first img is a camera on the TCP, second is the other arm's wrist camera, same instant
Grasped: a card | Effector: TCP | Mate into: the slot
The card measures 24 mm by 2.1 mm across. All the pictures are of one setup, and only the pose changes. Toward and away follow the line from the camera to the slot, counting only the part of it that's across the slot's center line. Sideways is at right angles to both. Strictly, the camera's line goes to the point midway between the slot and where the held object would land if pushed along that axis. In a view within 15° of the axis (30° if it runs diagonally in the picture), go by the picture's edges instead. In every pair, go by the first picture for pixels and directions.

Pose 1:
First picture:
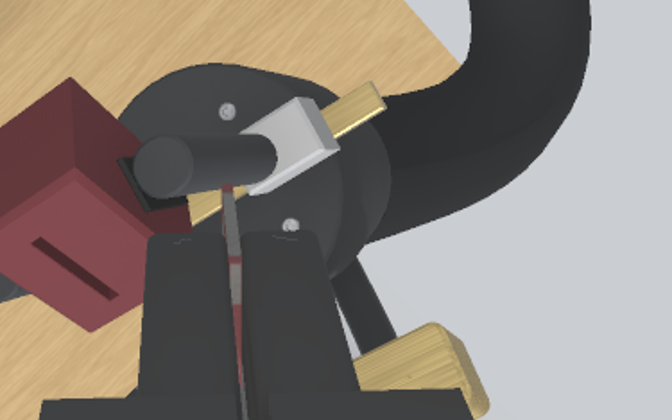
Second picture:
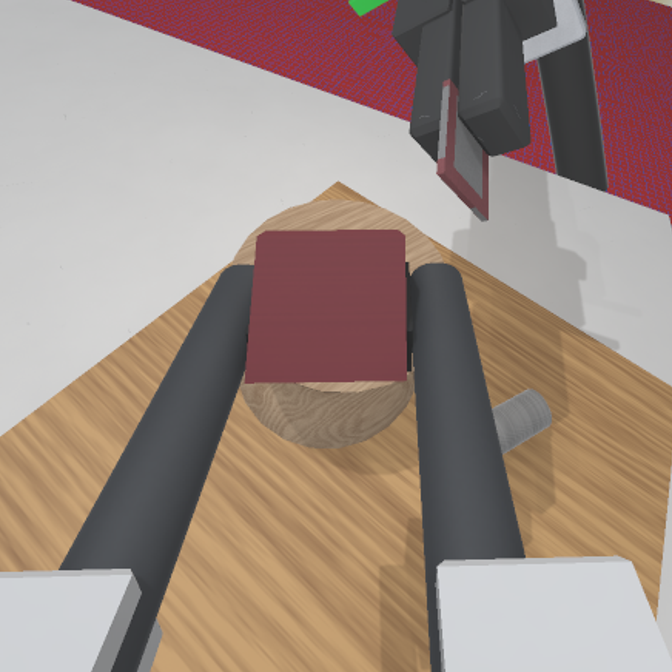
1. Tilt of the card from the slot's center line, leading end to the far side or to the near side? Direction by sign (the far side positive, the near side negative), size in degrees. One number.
19.9

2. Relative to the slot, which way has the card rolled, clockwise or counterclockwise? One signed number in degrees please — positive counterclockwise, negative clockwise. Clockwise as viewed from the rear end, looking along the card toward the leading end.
-36.4

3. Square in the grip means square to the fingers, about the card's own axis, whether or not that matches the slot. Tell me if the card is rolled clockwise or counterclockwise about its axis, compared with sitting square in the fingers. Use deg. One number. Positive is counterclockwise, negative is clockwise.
0.0

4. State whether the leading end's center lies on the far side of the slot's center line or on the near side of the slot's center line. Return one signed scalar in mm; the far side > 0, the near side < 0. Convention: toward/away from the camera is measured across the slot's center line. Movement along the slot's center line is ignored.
-14
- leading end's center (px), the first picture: (227,240)
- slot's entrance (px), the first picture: (76,270)
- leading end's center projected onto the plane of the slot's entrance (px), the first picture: (220,206)

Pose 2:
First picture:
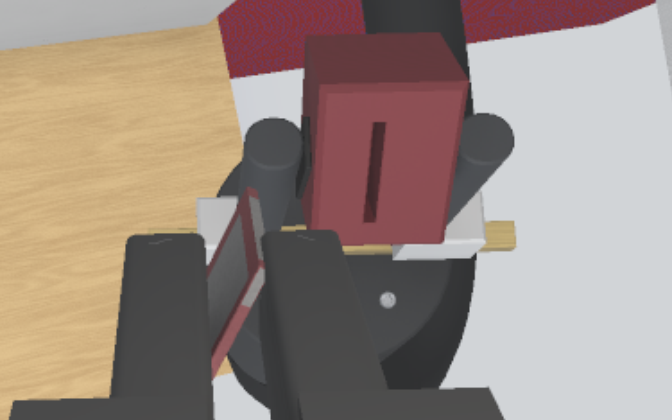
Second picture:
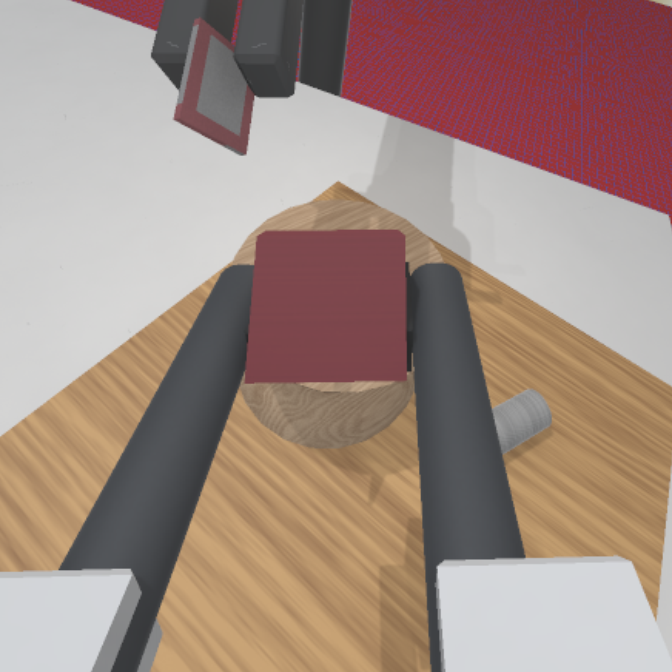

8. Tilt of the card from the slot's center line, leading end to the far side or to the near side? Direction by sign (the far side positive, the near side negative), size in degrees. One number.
5.5

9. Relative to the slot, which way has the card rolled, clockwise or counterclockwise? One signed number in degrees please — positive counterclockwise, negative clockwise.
-24.4

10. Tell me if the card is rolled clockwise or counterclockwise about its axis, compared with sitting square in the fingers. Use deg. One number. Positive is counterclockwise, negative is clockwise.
-24.4

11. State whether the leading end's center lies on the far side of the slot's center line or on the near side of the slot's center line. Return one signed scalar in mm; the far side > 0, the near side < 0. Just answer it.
-9
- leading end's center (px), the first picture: (226,240)
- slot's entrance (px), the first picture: (374,174)
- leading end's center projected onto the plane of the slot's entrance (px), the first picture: (221,170)

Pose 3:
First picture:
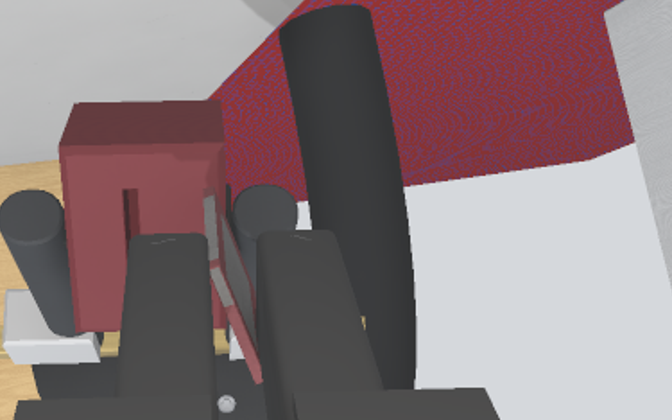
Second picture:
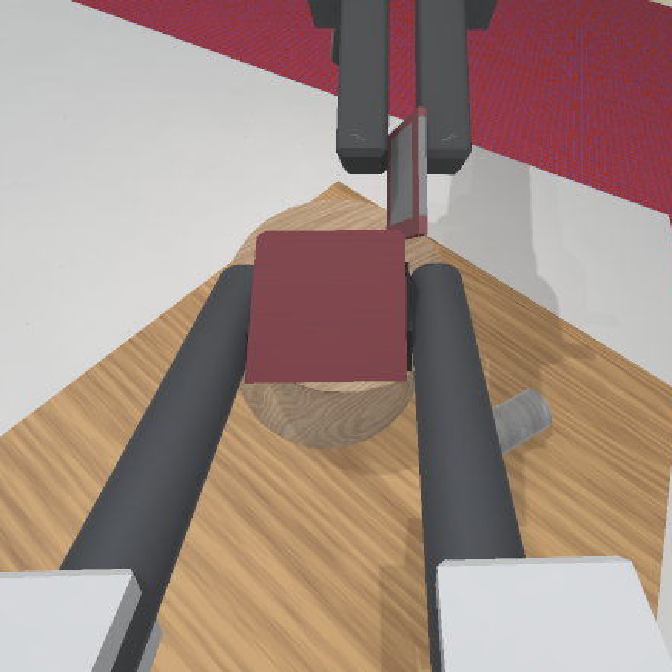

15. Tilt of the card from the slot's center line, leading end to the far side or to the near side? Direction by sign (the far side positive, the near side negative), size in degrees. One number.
-2.3

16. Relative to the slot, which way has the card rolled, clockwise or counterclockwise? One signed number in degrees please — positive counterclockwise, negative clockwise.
19.4

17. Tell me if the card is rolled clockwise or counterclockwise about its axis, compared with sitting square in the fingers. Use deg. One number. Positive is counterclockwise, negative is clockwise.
19.4

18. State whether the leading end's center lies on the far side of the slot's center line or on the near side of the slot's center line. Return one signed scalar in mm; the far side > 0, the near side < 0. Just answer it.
-2
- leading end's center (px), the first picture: (229,240)
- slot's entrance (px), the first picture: (133,248)
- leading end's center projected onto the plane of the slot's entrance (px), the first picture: (229,239)

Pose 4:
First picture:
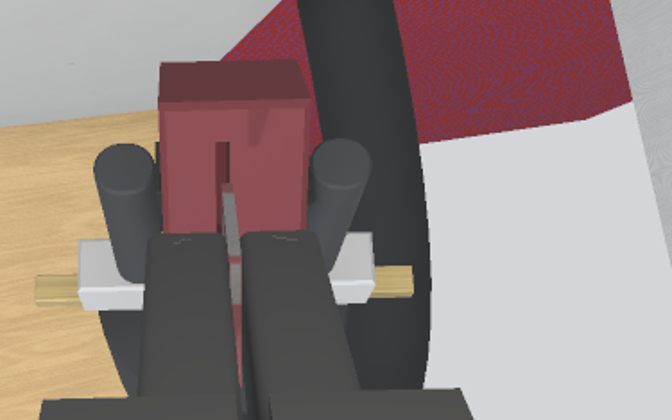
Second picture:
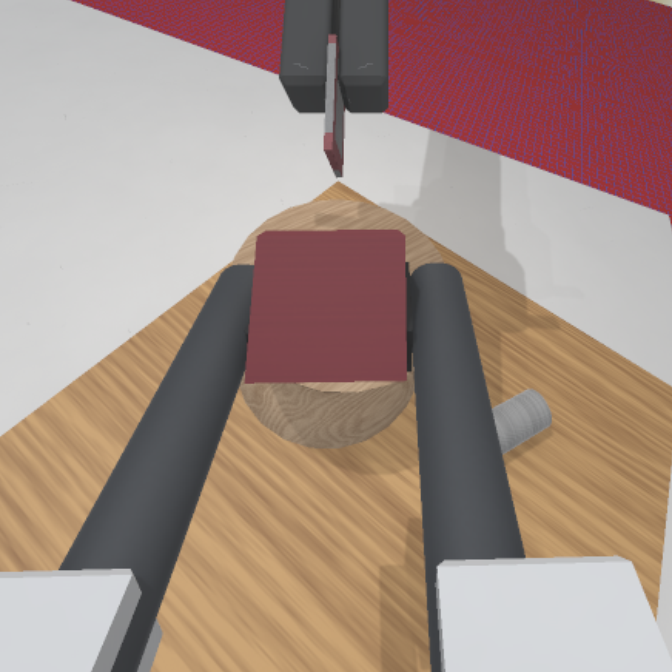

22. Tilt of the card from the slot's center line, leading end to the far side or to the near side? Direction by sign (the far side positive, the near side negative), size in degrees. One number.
0.0

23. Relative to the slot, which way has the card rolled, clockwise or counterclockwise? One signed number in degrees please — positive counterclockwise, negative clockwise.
0.0

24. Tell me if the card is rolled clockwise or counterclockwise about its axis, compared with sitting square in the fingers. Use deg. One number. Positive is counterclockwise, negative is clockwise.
0.0

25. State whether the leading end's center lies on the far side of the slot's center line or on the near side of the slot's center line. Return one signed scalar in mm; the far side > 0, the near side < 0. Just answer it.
0
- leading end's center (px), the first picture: (227,240)
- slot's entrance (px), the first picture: (223,197)
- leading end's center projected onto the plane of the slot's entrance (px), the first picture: (223,197)

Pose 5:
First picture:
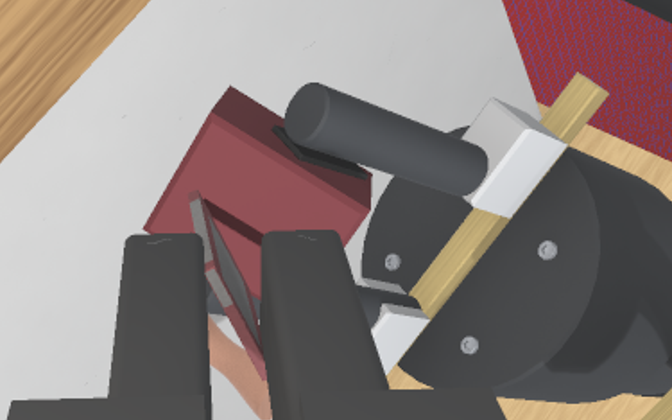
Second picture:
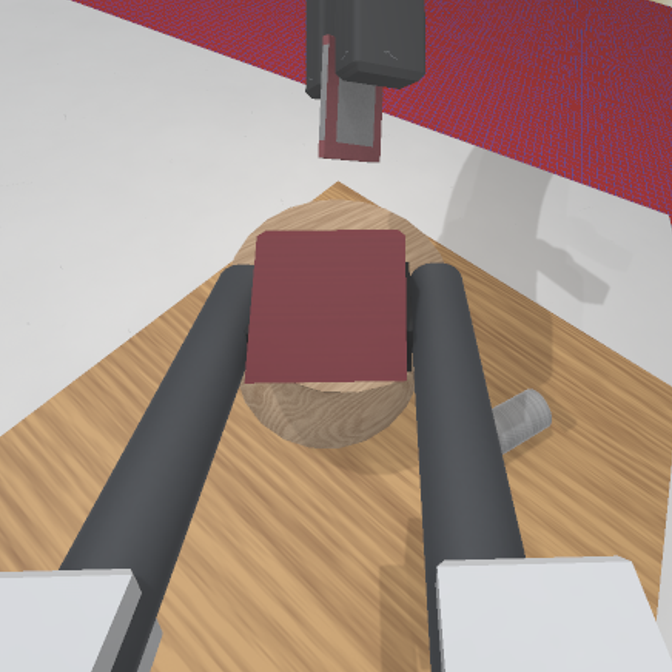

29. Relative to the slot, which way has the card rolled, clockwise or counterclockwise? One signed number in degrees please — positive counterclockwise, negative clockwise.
-35.1

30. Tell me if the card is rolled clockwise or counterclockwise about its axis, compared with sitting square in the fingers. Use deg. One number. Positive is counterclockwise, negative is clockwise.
24.4

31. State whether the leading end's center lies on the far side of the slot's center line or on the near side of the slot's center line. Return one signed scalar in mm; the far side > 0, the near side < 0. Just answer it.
-5
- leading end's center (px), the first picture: (219,242)
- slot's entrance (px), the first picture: (249,233)
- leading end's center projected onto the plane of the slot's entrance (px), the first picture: (236,204)
